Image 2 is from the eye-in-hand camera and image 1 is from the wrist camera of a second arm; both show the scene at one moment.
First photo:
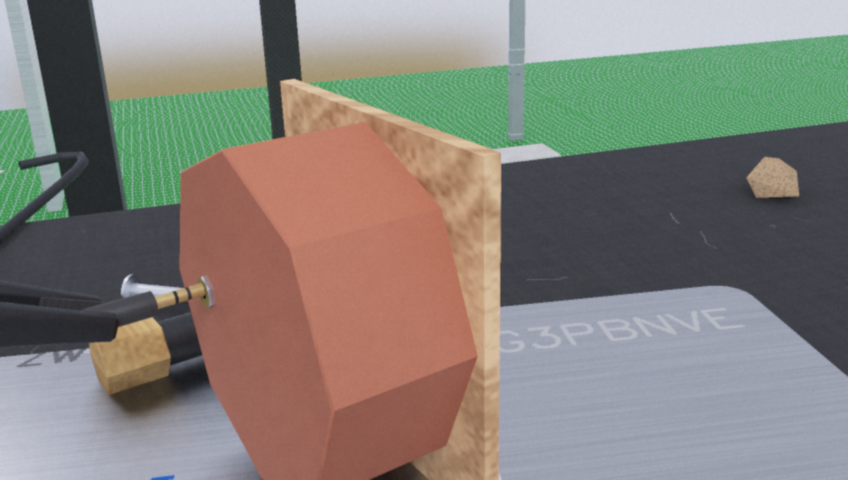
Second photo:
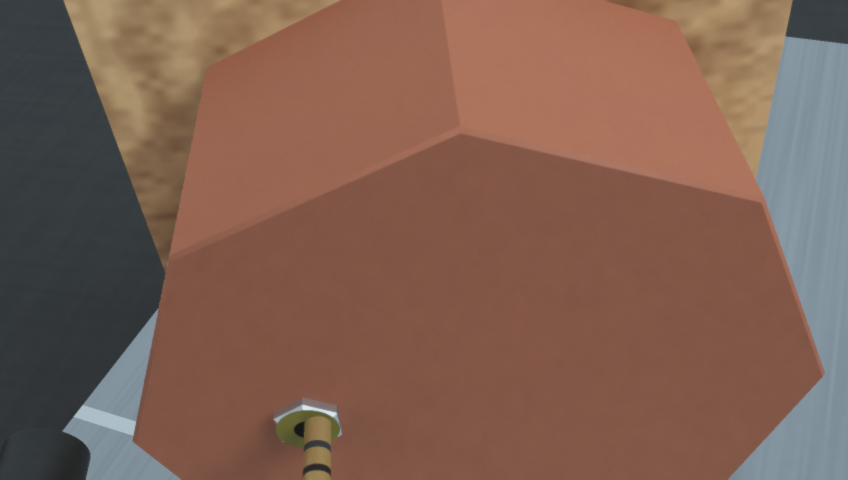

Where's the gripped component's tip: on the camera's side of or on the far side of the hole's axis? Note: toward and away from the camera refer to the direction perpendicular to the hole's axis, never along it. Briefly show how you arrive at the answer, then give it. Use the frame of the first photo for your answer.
The first photo: tip at (204, 288), hole at (203, 292)
The second photo: tip at (317, 421), hole at (308, 429)
Let g be the gap along the axis, d the offset away from the first photo's camera, and s the offset downward in the first photo
s ≈ -0.9 mm
In the first photo it looks -0.5 mm out along the axis: 0.96 g + 0.28 d = -0.5
In the second photo it looks 1.3 mm across the axis (right is positive): -0.81 d + 0.59 s = 1.3
Solving: g = 0.1 mm, d = -2.3 mm
Answer: camera's side
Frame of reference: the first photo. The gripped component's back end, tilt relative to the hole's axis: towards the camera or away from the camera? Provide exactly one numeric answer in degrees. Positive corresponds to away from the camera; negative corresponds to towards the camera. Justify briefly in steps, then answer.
If it were straight, the gripped component would be seen about 74° from end-on
It's seen about 74° from end-on
Its back end leans 74 - 74 = 0°
Answer: 0
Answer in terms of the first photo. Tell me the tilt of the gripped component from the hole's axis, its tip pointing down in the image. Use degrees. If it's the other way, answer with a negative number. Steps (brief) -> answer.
Tip at (204, 288)
20 mm back along its center line: (130, 309)
If it were straight, that would be at (130, 309)
The difference has a component of 0.6 px down in the image
At about 3.84 px/mm, that's 0.6 / 3.84 = 0.2 mm
Its back end leans asin(0.2 / 20) = 1° that way, so its tip points up in the image
Answer: -1
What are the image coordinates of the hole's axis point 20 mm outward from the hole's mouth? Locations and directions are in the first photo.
(130, 313)
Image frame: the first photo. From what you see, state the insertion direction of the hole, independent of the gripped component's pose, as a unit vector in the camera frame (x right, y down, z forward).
[0.82, -0.24, 0.52]
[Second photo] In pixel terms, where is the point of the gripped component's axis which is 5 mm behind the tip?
(317, 453)
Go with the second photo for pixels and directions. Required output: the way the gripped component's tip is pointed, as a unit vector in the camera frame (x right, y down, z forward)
[-0.07, -0.68, 0.73]
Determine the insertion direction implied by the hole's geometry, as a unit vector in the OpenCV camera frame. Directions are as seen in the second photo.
[-0.06, -0.68, 0.73]
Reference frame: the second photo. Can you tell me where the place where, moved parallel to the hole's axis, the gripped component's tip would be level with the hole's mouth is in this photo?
(318, 420)
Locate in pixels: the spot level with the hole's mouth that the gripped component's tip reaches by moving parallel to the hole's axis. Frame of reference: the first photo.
(204, 288)
